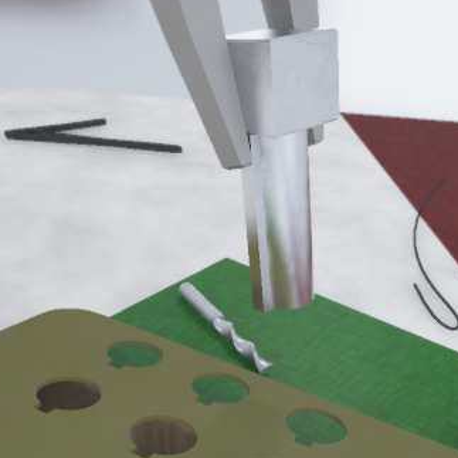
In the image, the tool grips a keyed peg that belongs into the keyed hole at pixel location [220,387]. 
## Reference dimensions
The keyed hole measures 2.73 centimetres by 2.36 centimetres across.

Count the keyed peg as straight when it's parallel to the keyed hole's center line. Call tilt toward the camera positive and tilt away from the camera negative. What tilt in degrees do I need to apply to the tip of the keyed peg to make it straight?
+4°
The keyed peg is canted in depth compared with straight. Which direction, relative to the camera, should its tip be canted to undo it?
Toward the camera
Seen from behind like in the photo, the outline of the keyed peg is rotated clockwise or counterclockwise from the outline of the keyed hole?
clockwise
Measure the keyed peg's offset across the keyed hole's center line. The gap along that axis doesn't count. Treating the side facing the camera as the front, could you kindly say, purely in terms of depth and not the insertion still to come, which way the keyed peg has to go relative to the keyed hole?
Toward the front
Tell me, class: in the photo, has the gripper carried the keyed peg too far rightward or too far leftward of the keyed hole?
It has carried it too far rightward.
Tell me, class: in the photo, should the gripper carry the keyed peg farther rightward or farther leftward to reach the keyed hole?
It should carry it farther leftward.
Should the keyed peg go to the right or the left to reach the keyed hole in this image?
The left
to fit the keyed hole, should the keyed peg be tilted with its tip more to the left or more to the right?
left
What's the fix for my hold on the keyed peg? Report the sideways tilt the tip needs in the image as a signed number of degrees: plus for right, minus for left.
-13°
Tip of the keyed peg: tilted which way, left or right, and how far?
13° to the right
